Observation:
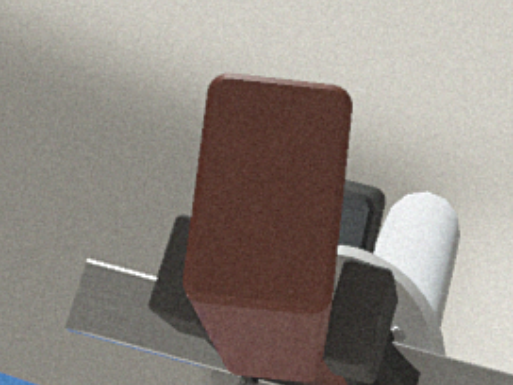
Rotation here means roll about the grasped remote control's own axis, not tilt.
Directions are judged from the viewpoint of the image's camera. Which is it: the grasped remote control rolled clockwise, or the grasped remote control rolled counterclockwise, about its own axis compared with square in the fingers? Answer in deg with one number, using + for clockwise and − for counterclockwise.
-10.1

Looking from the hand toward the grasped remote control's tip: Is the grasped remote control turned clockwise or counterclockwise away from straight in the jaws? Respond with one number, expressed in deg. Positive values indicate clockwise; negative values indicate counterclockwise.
10.1
